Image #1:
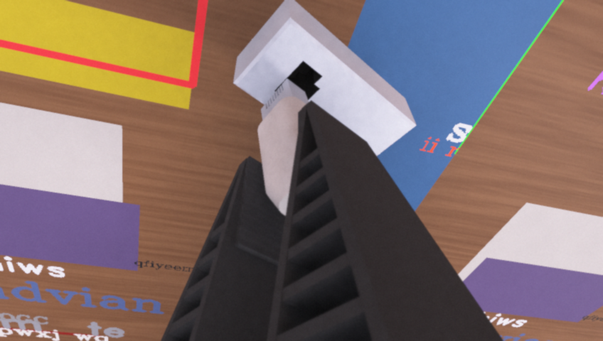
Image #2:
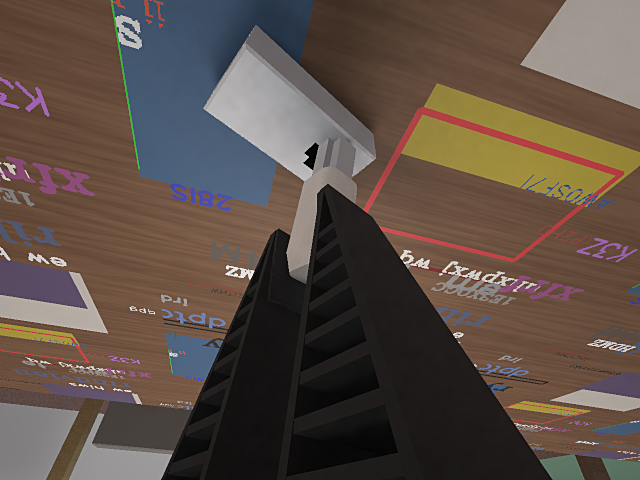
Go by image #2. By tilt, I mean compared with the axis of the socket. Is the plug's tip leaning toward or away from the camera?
It's leaning toward the camera.
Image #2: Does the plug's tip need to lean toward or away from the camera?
It needs to lean away from the camera.
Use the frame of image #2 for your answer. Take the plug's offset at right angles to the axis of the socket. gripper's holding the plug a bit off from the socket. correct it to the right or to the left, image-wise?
to the left
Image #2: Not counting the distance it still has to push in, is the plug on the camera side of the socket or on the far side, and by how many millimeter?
On the camera side, 4.1 mm.
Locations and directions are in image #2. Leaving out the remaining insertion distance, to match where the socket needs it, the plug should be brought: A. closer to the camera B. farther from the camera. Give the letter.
B
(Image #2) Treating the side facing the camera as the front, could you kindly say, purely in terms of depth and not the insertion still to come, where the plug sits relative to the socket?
In front of it
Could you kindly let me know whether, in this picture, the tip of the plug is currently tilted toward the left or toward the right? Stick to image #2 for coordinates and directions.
The tip is tilted toward the right.
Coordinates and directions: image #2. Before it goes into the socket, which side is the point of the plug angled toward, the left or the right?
It's angled toward the right.
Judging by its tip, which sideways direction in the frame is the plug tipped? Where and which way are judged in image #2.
Right
